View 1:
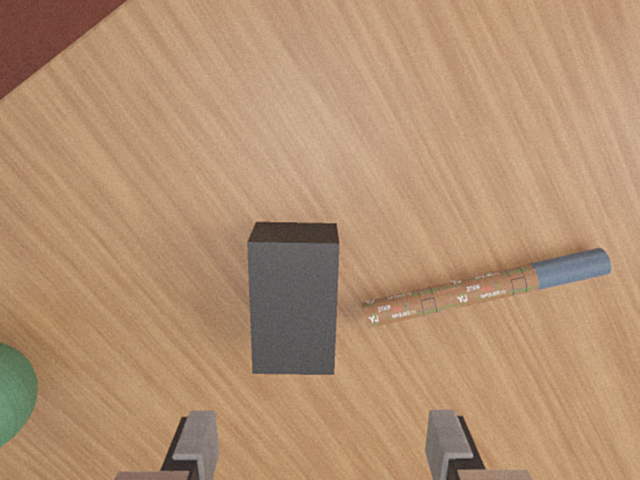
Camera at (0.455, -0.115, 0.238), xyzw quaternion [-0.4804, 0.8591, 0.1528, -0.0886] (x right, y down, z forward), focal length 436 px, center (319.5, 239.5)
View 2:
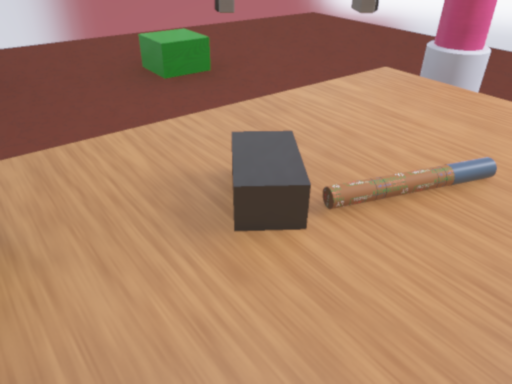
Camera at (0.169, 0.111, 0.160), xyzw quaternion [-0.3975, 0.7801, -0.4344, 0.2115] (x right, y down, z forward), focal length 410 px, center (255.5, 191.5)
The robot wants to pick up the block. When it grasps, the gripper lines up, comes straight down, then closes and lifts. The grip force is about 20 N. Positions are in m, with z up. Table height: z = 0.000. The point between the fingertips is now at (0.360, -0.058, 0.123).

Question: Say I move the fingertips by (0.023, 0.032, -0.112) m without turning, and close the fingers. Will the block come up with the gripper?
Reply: No

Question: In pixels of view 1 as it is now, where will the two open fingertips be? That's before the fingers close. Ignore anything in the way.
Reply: (191, 279) and (313, 279)
